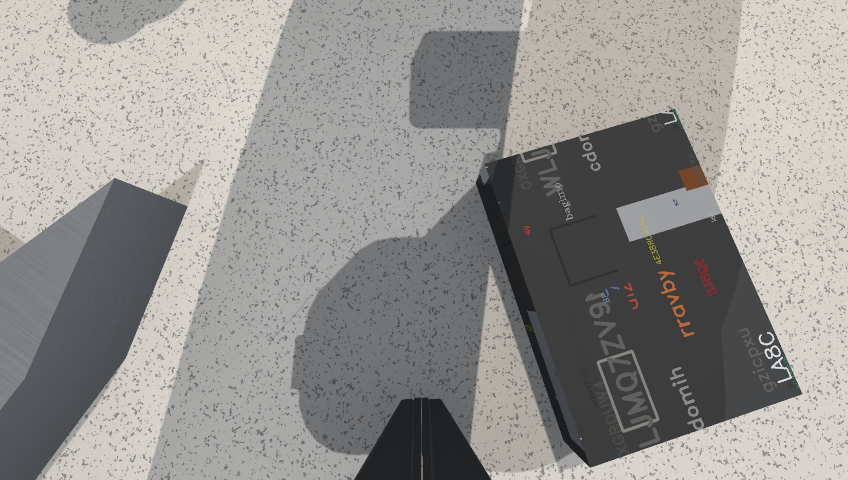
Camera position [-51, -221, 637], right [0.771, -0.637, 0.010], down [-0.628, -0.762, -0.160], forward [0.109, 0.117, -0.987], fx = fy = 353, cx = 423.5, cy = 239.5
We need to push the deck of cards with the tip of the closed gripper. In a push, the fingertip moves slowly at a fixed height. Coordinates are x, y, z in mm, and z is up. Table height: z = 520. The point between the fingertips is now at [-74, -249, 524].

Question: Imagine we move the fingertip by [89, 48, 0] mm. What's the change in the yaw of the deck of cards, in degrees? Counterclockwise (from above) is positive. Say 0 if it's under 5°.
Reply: -28
